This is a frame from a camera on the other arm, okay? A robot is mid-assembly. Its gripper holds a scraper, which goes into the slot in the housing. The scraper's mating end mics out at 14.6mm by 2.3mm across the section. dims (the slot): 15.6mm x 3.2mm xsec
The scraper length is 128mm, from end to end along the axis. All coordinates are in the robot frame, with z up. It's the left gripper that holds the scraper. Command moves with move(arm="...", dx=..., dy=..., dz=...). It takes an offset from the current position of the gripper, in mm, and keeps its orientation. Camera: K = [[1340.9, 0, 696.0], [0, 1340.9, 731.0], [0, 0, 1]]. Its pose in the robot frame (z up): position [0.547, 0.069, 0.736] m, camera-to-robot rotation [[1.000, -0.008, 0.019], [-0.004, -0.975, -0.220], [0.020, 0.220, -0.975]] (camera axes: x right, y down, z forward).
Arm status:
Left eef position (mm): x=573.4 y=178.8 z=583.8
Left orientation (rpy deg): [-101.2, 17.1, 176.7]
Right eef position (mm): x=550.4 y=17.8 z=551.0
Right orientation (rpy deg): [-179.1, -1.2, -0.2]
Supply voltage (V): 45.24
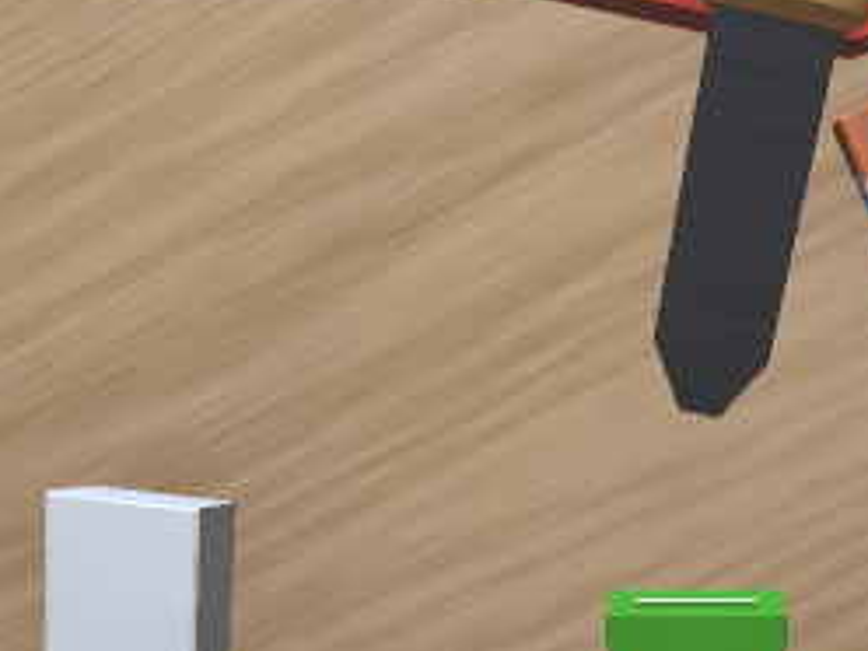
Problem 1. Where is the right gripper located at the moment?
x=550.4 y=17.8 z=551.0
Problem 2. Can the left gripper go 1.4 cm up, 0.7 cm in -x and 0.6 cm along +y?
move(arm="left", dx=-7.0, dy=6.0, dz=14.0)
